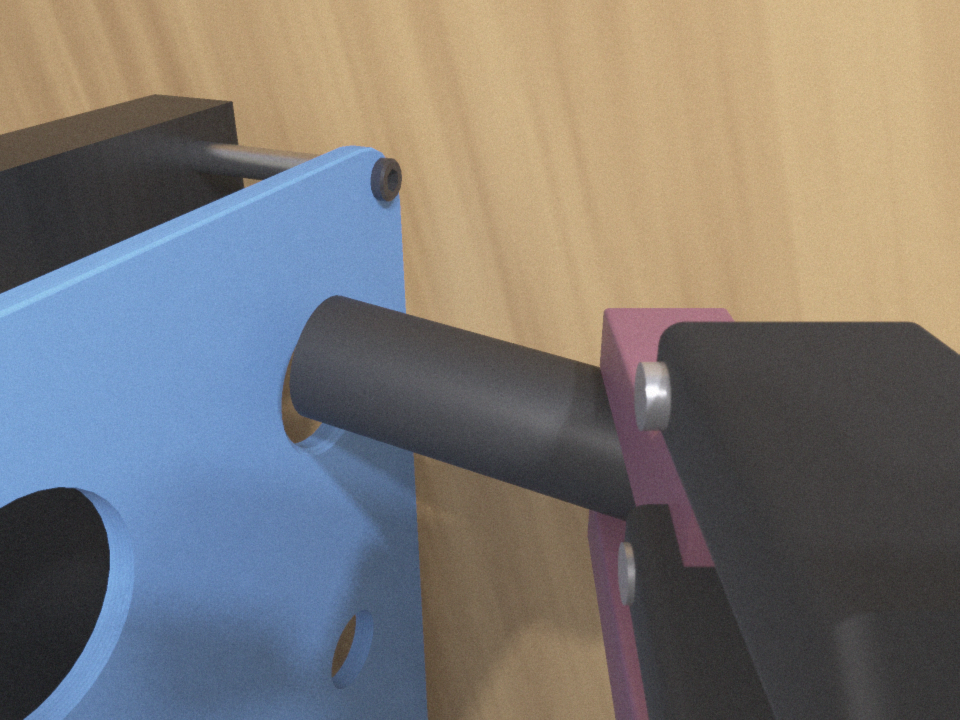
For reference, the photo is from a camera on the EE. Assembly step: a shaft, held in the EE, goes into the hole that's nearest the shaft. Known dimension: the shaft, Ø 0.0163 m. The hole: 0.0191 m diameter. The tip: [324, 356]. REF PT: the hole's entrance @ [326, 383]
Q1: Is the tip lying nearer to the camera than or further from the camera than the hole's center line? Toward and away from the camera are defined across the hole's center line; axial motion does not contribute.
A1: Nearer
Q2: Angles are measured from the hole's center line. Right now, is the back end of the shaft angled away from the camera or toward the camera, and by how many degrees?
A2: Away from the camera, 6 degrees
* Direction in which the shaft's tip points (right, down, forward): [-0.92, -0.26, 0.29]
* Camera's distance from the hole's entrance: 12.9 cm
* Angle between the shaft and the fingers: 68°
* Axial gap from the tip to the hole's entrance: 5.7 mm
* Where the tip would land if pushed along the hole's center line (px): [287, 348]
